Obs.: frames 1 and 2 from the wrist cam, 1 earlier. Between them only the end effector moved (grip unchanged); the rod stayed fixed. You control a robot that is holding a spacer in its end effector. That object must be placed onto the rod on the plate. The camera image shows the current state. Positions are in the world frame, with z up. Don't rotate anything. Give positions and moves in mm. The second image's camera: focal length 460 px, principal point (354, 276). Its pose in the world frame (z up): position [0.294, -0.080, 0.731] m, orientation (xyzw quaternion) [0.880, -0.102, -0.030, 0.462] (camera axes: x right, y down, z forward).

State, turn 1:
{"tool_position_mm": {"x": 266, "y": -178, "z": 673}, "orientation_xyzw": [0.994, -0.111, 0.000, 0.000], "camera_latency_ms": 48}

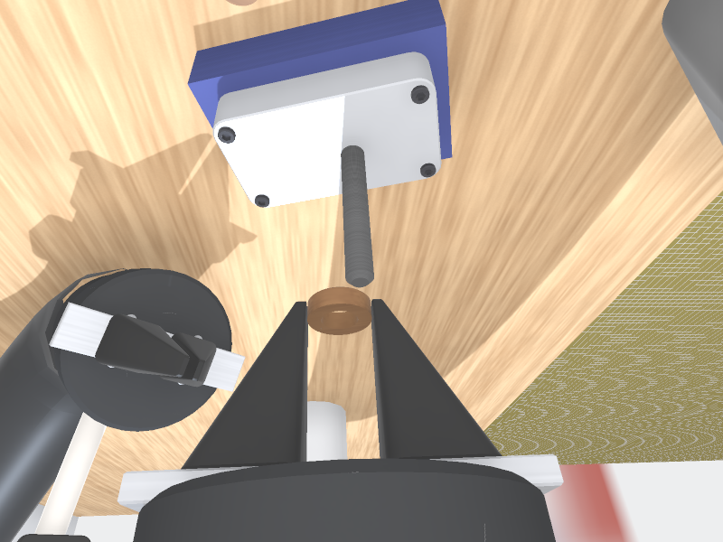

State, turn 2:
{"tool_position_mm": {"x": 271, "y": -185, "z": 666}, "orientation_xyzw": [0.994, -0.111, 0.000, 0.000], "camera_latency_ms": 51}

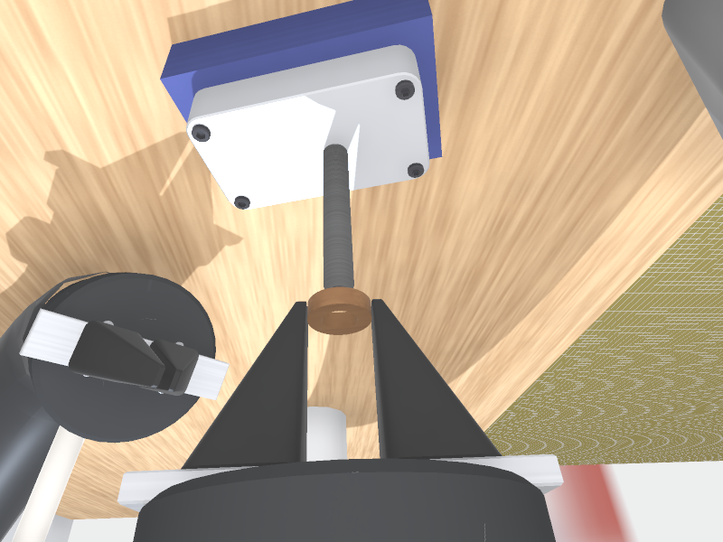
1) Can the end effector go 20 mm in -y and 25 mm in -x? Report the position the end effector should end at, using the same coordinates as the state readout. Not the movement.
{"x": 246, "y": -205, "z": 666}
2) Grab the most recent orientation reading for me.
[0.994, -0.111, 0.000, 0.000]
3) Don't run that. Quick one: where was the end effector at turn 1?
{"x": 266, "y": -178, "z": 673}
